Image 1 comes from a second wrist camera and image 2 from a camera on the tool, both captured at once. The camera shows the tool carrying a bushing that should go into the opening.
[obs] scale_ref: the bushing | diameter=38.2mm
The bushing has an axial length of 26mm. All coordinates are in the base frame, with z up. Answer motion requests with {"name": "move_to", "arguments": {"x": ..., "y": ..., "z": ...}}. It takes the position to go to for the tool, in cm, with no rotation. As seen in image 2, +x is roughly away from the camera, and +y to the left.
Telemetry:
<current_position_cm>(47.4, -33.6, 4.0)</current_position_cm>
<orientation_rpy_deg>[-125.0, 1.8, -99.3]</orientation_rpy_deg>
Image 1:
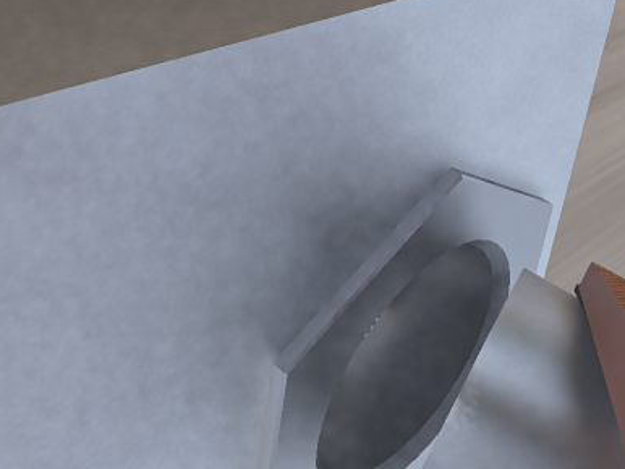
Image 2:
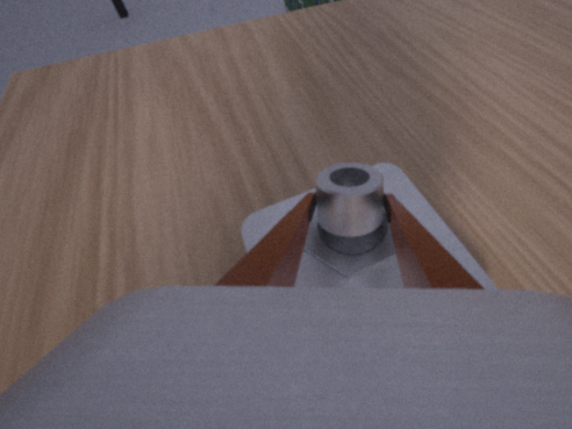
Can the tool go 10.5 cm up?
{"name": "move_to", "arguments": {"x": 47.4, "y": -33.6, "z": 14.5}}
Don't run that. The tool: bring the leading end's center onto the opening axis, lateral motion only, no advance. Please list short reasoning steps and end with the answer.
Now at (47.4, -33.6, 4.0)
Move by (-0.1, -0.1, 0.0)
x: 47.4 - 0.1 = 47.3
y: -33.6 - 0.1 = -33.7
z: 4.0 + 0.0 = 4.0
Final answer: {"name": "move_to", "arguments": {"x": 47.3, "y": -33.7, "z": 4.0}}
